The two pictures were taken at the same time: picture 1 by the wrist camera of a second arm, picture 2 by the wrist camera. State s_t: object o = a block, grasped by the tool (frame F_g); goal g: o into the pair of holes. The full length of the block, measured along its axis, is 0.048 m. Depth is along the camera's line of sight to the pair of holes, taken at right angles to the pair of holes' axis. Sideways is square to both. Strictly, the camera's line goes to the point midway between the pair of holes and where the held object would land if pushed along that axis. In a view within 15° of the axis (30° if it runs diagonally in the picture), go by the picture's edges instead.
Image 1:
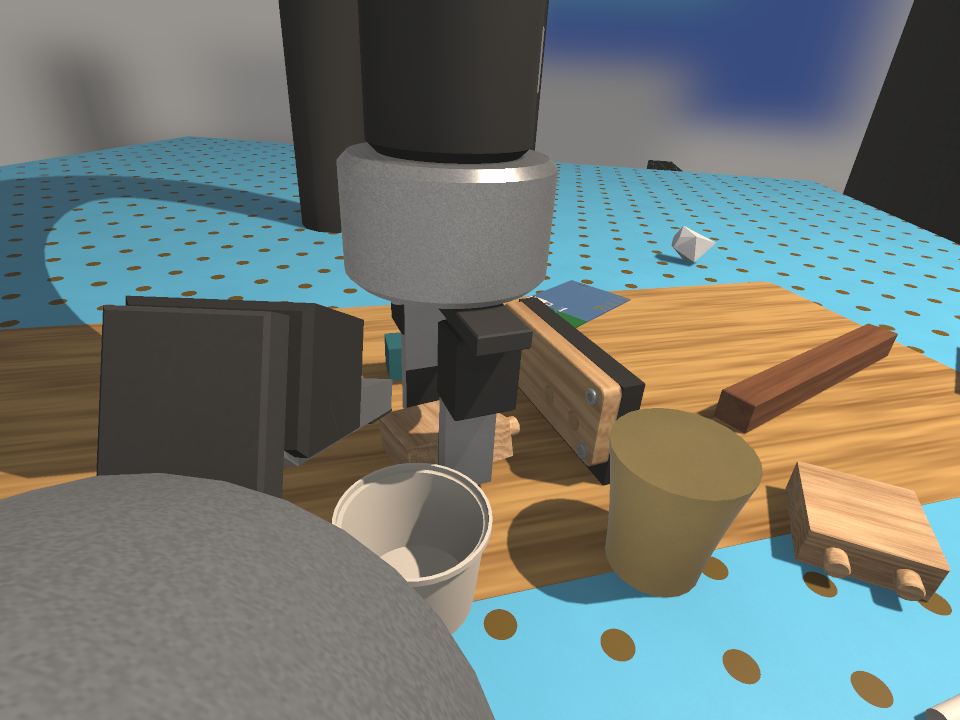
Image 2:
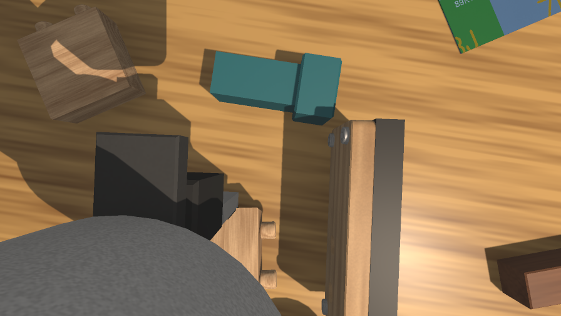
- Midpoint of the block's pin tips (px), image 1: (503, 417)
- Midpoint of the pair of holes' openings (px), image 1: (560, 407)
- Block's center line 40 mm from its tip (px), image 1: (414, 443)
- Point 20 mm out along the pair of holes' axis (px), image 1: (518, 415)
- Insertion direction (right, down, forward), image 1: [0.93, -0.14, 0.34]
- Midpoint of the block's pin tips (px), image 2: (276, 254)
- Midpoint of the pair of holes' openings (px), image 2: (331, 268)
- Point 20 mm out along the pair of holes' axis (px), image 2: (285, 266)
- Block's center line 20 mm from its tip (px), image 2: (231, 254)
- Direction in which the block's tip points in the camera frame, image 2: [1.00, -0.03, -0.04]
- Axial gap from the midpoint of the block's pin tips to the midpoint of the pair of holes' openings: 24.5 mm
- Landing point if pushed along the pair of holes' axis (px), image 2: (330, 256)
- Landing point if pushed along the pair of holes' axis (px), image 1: (554, 407)

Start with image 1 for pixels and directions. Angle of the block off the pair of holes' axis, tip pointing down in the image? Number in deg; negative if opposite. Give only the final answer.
-4

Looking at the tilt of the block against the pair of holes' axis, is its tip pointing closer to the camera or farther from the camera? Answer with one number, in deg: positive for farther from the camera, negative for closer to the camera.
2

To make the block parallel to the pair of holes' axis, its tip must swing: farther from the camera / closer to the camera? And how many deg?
Closer, 2 degrees

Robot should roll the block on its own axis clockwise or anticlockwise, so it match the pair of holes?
clockwise

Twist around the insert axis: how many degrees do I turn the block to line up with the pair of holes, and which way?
16°, clockwise

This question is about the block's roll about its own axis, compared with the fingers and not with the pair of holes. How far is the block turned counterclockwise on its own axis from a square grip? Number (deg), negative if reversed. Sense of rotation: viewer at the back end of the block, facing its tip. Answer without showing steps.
16

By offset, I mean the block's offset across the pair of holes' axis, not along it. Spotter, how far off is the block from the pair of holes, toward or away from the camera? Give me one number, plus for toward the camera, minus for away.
-5.2 mm

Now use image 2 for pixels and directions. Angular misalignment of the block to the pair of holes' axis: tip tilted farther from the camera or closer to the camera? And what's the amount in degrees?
Closer, 4 degrees
